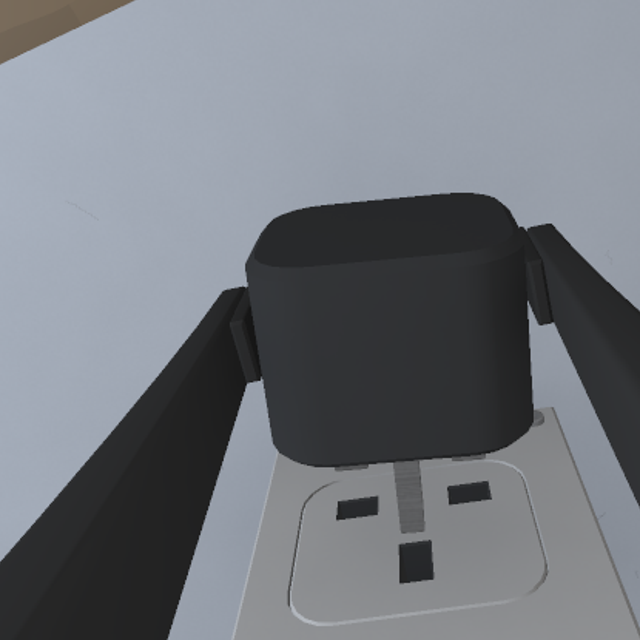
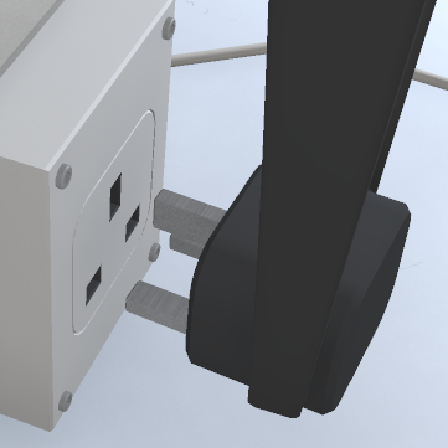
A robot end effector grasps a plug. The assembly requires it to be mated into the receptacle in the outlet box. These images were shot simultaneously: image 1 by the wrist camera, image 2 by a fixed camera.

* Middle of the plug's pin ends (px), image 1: (411, 491)
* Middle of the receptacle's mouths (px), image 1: (414, 532)
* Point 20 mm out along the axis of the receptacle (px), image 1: (397, 437)
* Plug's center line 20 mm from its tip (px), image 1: (400, 391)
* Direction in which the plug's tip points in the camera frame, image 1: [0.10, 0.96, 0.27]
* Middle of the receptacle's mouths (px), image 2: (114, 222)
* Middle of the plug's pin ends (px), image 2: (155, 232)
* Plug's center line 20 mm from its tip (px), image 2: (239, 263)
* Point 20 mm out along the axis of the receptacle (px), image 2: (198, 249)
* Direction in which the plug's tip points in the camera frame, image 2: [-0.89, -0.34, 0.31]
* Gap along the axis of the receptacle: 10.0 mm
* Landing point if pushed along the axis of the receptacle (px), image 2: (113, 219)
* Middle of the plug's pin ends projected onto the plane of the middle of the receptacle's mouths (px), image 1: (419, 538)
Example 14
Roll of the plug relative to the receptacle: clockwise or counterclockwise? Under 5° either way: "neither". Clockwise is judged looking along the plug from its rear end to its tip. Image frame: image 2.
neither
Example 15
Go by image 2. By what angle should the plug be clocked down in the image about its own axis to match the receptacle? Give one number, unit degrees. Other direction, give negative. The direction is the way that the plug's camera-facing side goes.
0.0
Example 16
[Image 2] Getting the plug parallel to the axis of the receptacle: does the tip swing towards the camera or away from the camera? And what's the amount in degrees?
2.8° towards
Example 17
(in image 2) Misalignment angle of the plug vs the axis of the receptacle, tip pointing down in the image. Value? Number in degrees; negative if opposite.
-2.4
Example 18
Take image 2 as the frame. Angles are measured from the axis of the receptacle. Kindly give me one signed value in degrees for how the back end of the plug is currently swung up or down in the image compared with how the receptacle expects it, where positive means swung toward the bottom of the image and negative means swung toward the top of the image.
+2.4°
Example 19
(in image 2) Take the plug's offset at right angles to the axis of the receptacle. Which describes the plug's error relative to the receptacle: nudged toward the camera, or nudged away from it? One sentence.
It's nudged toward the camera.
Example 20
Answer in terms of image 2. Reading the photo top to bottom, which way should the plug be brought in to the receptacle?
Toward the bottom
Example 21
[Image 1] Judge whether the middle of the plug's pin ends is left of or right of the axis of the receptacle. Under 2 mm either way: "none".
none
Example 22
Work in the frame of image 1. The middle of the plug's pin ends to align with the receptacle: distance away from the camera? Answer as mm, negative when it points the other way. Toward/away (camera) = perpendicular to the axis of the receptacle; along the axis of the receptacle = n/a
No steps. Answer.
1.9
